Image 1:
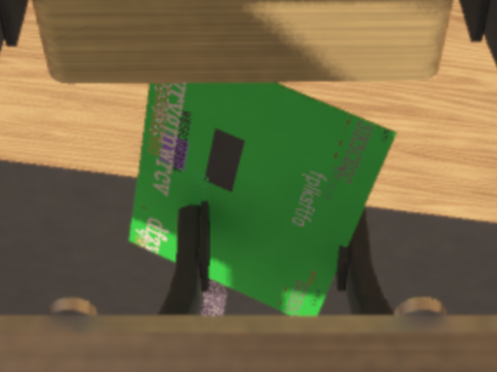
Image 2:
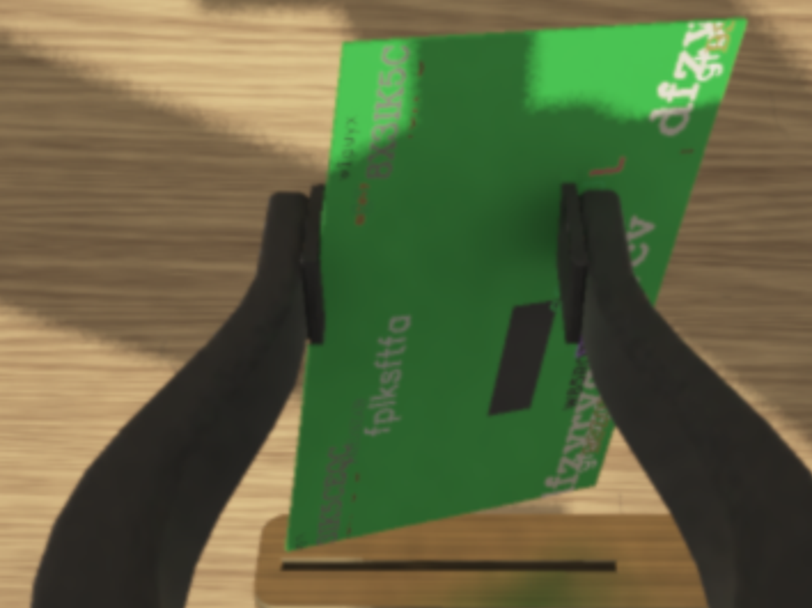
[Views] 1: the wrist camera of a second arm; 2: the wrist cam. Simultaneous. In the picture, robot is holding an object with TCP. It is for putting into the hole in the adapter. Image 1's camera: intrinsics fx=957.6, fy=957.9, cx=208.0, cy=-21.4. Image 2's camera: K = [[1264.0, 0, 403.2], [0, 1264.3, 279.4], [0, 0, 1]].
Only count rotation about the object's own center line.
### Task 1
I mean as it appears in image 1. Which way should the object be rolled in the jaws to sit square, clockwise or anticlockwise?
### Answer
anticlockwise
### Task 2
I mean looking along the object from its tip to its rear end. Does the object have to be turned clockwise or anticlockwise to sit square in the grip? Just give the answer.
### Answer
anticlockwise
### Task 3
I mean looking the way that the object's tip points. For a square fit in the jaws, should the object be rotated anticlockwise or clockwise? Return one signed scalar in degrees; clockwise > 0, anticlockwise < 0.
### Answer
+23
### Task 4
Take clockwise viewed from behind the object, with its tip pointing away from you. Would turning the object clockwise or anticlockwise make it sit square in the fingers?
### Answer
clockwise
